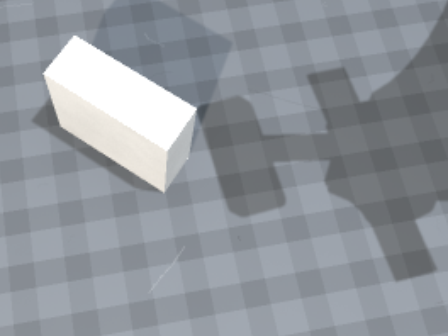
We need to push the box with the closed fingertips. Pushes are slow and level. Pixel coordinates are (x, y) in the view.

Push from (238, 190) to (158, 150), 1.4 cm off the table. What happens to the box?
It slides along with almost no turn.
